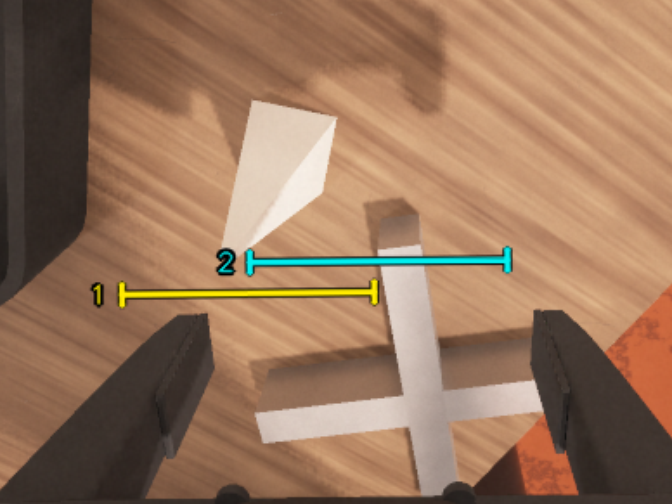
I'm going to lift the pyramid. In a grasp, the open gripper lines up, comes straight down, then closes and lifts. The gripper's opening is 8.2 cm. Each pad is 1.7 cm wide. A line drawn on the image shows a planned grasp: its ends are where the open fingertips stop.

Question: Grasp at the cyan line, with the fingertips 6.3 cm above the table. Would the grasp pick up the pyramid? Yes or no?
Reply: No
